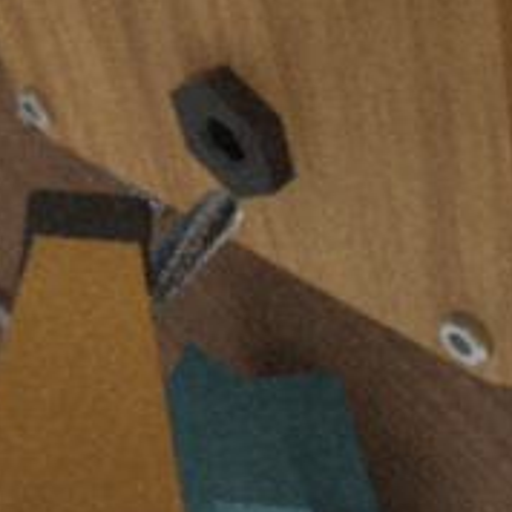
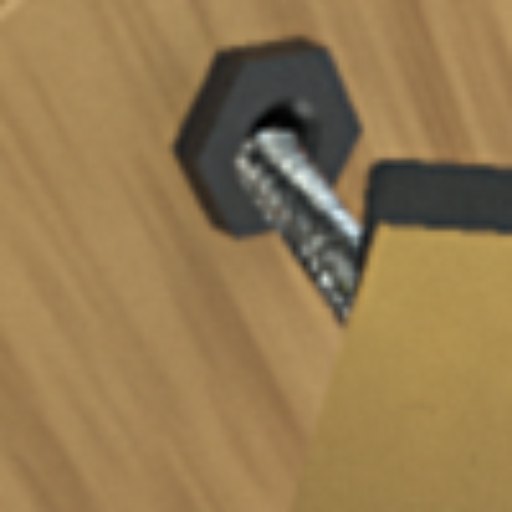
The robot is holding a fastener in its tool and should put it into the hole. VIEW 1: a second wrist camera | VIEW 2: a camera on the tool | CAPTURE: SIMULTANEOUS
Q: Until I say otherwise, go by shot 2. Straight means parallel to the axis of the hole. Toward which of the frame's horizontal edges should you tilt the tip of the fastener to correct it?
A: Toward the bottom edge

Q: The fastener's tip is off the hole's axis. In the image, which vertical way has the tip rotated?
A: Up

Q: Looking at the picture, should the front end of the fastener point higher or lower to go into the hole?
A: lower

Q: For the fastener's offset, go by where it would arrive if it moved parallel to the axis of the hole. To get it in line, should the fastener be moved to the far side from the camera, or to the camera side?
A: To the far side from the camera, 4 mm.

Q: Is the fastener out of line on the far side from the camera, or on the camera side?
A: On the camera side, 4 mm.

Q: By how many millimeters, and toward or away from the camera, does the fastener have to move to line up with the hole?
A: 4 mm away from the camera.
